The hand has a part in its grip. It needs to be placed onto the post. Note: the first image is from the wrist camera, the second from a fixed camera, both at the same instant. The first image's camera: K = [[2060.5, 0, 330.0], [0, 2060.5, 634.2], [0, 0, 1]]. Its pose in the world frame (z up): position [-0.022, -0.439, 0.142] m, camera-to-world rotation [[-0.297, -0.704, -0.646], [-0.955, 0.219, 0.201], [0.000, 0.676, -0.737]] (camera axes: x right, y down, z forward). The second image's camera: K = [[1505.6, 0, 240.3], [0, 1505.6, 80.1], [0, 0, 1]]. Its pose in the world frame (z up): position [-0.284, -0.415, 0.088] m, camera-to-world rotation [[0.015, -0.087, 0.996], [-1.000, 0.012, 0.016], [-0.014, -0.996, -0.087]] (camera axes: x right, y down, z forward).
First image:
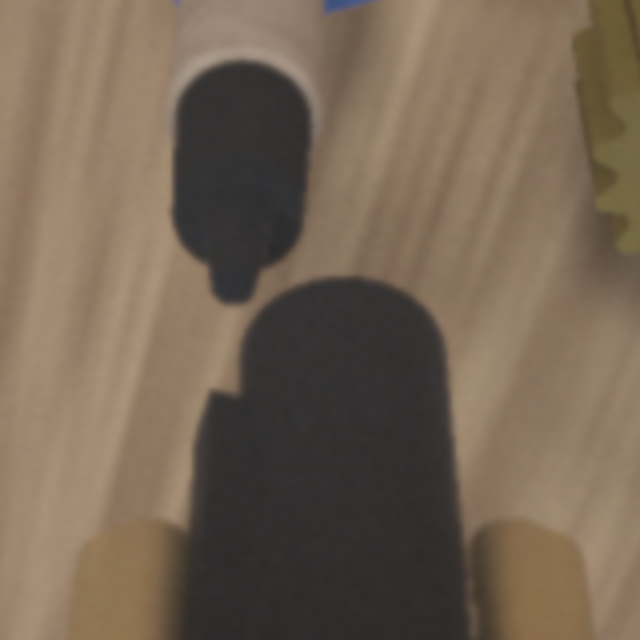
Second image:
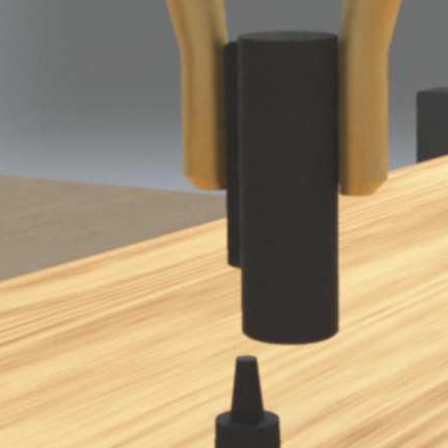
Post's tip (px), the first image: (233,287)
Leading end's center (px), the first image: (342,359)
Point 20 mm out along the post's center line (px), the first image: (220,488)
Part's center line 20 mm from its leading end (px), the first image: (349,583)
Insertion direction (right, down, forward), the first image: [0.00, -0.68, 0.74]
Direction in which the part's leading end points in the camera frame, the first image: [-0.01, -0.70, 0.71]
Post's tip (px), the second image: (246,358)
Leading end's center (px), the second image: (290,331)
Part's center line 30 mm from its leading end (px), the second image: (288,103)
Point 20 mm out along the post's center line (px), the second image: (244,210)
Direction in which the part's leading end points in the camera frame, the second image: [0.01, 0.99, 0.12]
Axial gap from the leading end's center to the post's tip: 4.6 mm
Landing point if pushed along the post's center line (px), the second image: (290,366)
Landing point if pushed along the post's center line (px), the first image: (342,317)
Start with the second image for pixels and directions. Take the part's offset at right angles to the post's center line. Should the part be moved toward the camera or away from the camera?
away from the camera
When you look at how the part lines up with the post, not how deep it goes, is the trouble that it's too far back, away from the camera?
No
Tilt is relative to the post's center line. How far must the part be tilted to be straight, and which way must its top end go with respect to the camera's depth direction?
2 degrees, top end away from the camera
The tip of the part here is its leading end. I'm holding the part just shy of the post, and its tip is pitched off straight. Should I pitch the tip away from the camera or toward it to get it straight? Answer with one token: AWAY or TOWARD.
TOWARD
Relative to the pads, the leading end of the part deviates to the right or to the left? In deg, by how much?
Left, 1 degree
